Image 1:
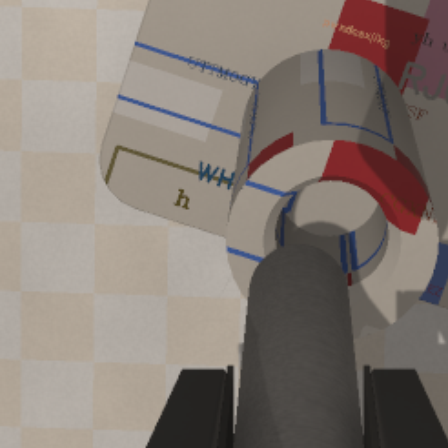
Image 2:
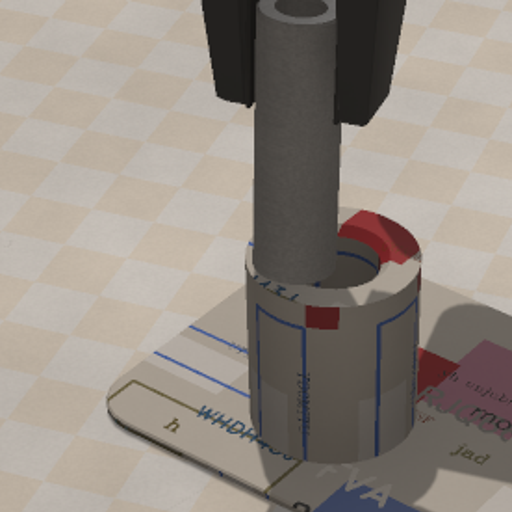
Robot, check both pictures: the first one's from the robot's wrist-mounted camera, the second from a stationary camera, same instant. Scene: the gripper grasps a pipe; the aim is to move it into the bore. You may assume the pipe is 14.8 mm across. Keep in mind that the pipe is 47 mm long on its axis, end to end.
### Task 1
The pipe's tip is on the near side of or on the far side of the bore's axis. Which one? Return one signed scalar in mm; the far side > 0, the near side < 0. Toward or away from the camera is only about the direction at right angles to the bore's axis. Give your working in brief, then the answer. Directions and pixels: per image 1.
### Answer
Image 1: tip at (298, 293), bore at (332, 241)
Image 2: tip at (294, 263), bore at (333, 255)
Let g be the gap along the axis, d the offset away from image 1's camera, and s the offset to the right in image 1
s ≈ -5.1 mm
In image 1 it looks 6.6 mm out along the axis: 0.53 g + 0.85 d + 0.03 s = 6.6
In image 2 it looks -1.4 mm out along the axis: 0.83 g - 0.54 d - 0.16 s = -1.4
Solving: g = 1.8 mm, d = 6.8 mm
So: 6.8
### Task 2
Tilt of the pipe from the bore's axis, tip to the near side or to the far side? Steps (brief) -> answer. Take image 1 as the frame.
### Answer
If it were straight, the pipe would be seen about 35° from end-on
It's seen about 29° from end-on
Its tail end leans 35 - 29 = 6° to the near side, so its tip points to the far side
So: far side
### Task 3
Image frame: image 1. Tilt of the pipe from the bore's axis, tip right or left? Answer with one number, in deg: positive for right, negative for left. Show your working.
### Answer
Tip at (298, 293)
20 mm back along its center line: (298, 384)
If it were straight, that would be at (297, 398)
The difference has a component of 1.1 px right
At about 8.0 px/mm, that's 1.1 / 8.0 = 0.1 mm
Its tail end leans asin(0.1 / 20) = 0° that way
So: 0
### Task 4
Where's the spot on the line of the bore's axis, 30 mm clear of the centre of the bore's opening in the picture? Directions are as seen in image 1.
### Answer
(340, 397)
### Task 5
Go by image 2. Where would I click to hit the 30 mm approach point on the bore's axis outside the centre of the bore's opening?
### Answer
(333, 106)
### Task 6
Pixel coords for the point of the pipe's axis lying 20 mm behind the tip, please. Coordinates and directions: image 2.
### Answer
(297, 159)
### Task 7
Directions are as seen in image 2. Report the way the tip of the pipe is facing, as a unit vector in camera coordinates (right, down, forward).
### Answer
[-0.06, 0.77, 0.63]
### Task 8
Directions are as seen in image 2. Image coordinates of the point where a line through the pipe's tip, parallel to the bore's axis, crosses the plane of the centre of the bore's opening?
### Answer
(294, 271)
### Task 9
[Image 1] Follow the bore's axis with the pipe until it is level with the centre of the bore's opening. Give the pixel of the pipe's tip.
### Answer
(298, 286)
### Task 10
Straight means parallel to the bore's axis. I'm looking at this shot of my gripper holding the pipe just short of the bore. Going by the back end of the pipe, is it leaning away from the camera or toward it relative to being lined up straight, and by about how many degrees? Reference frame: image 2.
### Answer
Away from the camera, 5°
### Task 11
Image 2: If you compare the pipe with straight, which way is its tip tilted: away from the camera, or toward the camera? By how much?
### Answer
Toward the camera, 5 degrees
